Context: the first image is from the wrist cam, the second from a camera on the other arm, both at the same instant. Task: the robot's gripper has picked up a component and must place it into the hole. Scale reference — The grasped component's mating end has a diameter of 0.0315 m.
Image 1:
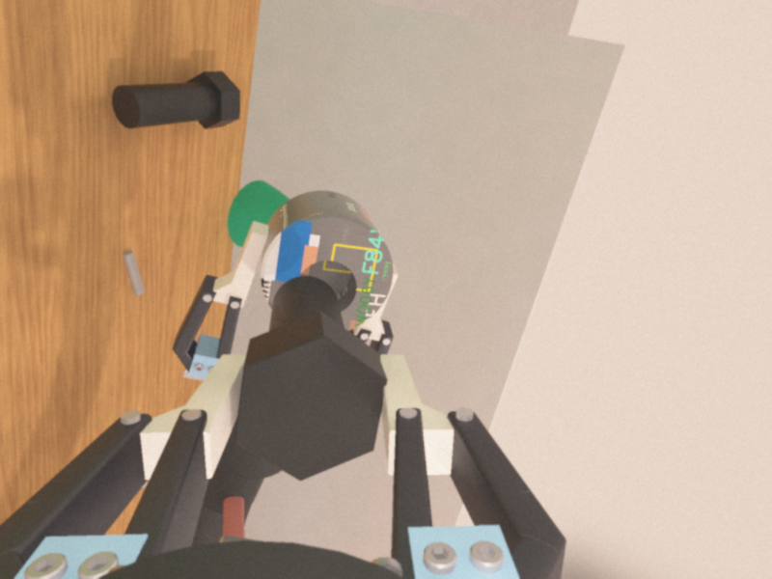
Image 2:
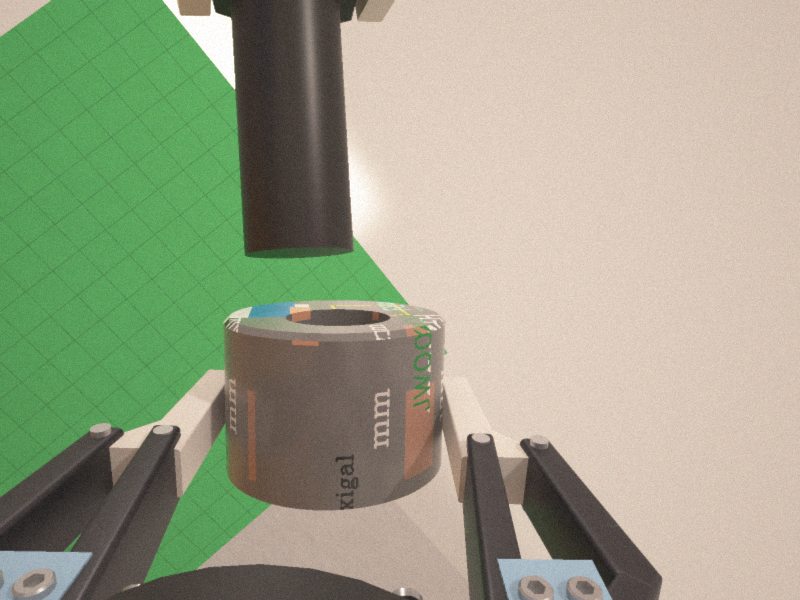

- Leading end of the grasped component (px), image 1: (305, 307)
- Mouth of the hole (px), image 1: (326, 288)
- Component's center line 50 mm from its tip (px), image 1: (308, 347)
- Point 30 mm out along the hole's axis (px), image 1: (332, 315)
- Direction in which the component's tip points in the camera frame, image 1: [-0.17, -0.27, 0.95]
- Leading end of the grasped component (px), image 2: (300, 253)
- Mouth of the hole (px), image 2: (338, 316)
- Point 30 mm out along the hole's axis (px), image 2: (339, 218)
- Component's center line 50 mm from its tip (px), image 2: (290, 84)
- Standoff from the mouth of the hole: 19.4 mm
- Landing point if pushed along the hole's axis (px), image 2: (300, 318)
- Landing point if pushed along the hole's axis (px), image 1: (303, 290)
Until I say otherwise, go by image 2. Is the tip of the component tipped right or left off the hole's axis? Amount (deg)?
Right, 3°
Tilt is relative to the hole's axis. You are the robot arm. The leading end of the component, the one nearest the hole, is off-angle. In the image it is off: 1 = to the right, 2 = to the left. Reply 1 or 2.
1
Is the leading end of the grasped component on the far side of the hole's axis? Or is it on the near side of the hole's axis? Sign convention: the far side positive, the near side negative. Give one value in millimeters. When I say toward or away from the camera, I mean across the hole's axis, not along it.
-3.0
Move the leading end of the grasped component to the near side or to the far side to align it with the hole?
Far side
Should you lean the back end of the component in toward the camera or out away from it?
toward
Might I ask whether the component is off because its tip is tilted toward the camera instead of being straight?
Yes
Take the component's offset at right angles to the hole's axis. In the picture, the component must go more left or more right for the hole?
More right
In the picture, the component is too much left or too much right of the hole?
Too much left
